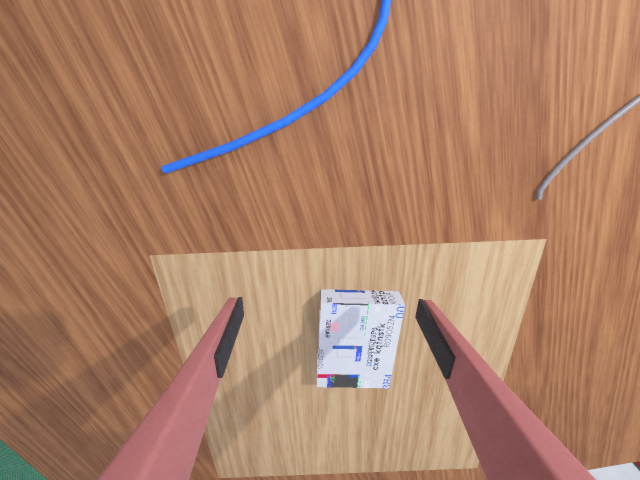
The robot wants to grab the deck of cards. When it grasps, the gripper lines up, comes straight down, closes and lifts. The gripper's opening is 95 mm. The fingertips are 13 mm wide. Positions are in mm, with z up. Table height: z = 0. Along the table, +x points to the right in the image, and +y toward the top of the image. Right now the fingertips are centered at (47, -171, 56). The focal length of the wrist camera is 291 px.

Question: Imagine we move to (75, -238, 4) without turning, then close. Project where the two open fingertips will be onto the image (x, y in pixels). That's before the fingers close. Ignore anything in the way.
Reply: (302, 334) and (419, 335)

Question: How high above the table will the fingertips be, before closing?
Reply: 4 mm

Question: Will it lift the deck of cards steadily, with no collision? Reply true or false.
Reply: true
